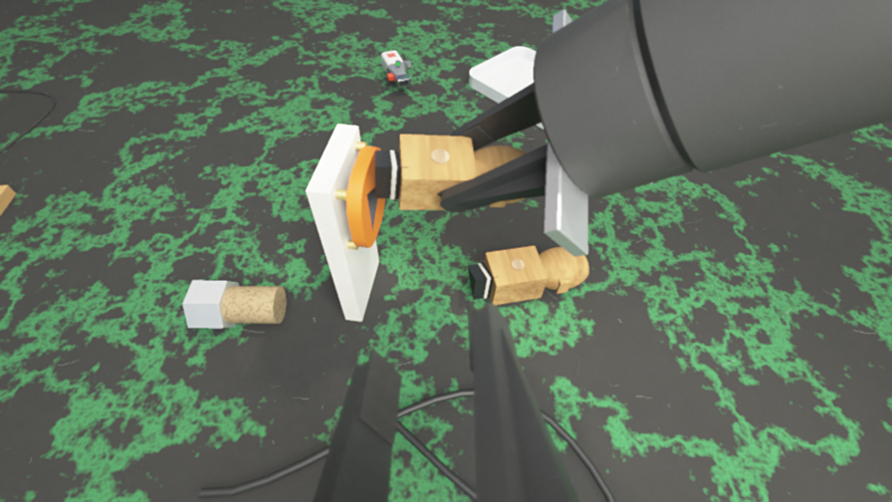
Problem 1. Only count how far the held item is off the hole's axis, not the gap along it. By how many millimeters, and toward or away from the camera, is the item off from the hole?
16 mm toward the camera.
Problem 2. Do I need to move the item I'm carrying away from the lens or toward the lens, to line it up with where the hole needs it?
I need to move it away from the lens.
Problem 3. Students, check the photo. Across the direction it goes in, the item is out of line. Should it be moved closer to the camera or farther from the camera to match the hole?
Farther
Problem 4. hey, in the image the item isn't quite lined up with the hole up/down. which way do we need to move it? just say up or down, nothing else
down
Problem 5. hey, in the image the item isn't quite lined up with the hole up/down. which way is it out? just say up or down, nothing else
up
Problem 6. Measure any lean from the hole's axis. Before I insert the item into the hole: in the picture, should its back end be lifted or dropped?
Dropped
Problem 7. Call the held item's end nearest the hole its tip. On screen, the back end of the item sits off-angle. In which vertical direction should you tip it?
Down
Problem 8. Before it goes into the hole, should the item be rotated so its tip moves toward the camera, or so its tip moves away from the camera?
It should be rotated so its tip moves away from the camera.
